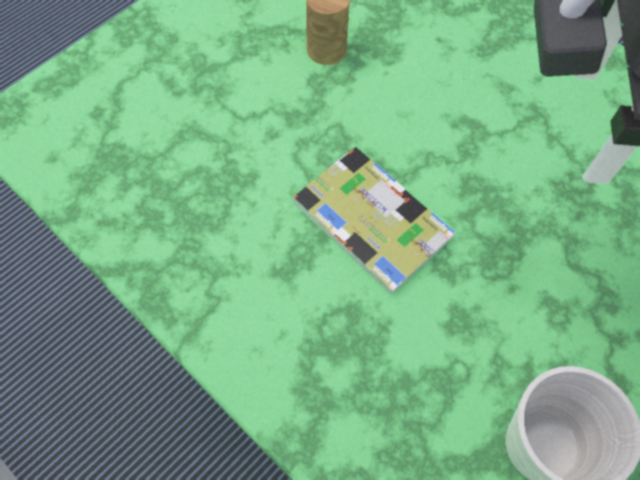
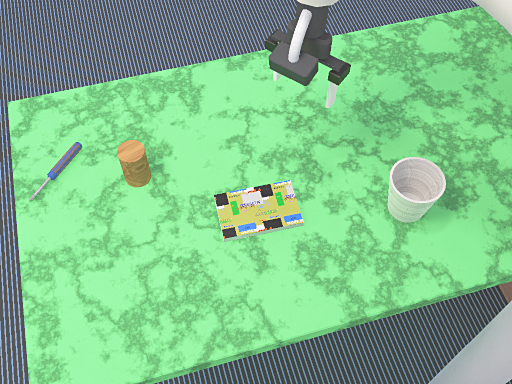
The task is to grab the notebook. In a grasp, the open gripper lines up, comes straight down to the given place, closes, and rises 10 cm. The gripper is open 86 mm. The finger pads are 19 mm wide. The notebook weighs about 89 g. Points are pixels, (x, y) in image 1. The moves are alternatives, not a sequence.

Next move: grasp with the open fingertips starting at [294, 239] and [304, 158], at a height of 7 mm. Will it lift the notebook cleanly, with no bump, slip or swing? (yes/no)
no

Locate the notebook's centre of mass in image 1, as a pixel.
[372, 217]

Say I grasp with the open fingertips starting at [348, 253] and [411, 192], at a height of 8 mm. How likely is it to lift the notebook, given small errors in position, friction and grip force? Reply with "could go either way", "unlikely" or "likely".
could go either way
